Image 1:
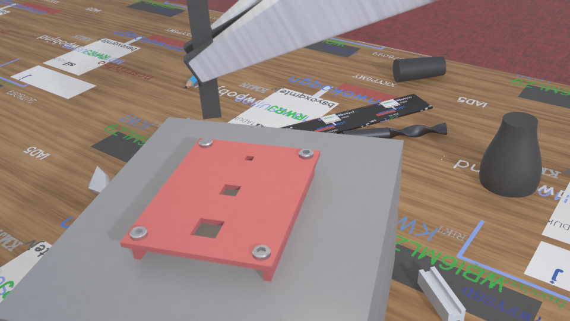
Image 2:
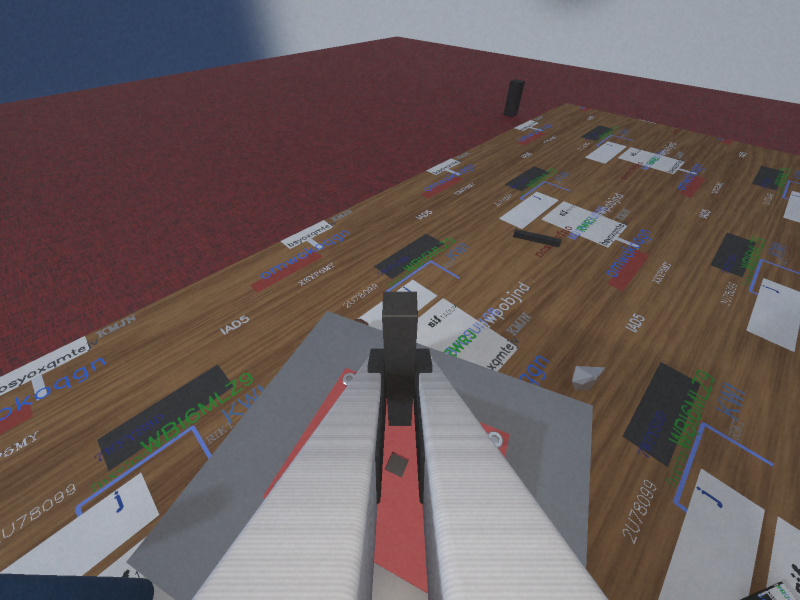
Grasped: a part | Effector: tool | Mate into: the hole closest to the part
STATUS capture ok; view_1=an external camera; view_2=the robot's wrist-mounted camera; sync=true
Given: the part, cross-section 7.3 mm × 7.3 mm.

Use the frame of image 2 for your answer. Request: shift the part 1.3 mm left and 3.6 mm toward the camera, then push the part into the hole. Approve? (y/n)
No. Twist the part 24° clockwise, as seen from its top. Then make that move, and push it straight in.
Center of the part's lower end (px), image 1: [212, 114]
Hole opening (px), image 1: [230, 190]
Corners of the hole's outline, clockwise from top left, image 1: [225, 184], [241, 186], [235, 196], [218, 194]
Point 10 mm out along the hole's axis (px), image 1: [227, 171]
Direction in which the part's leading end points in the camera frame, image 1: [0.05, 0.84, 0.54]
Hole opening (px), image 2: [396, 464]
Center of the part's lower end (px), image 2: [399, 415]
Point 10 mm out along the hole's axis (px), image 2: [396, 455]
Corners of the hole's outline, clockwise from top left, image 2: [392, 451], [409, 459], [401, 477], [384, 469]
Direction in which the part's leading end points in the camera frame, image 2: [0.00, 0.69, 0.72]
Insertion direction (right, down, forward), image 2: [0.00, 0.69, 0.72]
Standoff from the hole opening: 37.2 mm
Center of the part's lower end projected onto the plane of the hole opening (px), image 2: [399, 454]
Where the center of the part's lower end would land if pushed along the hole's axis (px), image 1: [221, 189]
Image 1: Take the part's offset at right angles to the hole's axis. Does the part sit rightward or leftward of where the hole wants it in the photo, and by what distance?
Leftward, 3.6 mm
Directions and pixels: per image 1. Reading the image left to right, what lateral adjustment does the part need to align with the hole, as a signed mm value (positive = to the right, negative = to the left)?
+3.6 mm
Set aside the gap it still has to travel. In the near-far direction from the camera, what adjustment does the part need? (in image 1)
Move it nearer the camera.
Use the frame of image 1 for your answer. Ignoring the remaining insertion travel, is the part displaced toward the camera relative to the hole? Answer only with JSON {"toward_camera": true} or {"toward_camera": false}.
{"toward_camera": false}
